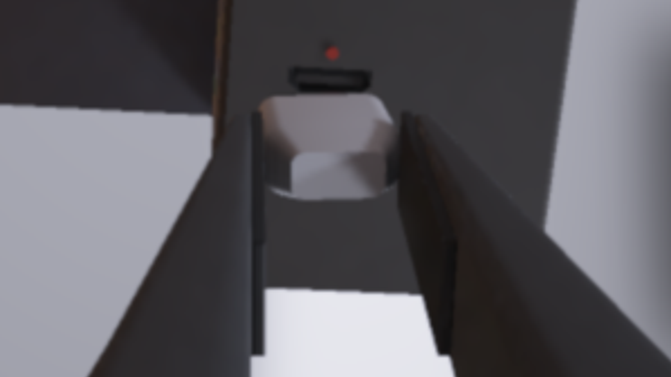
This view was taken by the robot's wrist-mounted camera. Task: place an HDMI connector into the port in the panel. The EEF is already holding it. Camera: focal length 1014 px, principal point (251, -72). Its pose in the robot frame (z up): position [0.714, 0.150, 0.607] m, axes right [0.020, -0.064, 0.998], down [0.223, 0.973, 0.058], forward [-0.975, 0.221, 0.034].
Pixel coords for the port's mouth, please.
(329, 81)
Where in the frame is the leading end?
(313, 106)
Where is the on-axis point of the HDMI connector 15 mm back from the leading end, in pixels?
(325, 139)
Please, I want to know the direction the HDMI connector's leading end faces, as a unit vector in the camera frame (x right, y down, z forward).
[-0.06, -0.16, 0.99]
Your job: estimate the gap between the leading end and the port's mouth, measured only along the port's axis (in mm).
8.3
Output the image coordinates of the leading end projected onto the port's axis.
(334, 100)
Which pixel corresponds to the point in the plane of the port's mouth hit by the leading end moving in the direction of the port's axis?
(309, 86)
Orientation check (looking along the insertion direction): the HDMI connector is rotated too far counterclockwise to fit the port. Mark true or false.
True
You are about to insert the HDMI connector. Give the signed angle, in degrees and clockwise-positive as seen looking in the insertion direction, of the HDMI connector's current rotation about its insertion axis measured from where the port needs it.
-3.7°
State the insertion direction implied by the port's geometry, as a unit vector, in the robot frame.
[-1.00, 0.00, 0.00]
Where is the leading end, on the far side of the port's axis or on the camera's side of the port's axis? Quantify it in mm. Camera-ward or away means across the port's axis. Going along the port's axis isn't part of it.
0.1 mm to the far side
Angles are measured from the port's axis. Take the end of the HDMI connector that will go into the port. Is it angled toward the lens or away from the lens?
Away from the lens
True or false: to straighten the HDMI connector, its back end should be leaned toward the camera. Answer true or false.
false
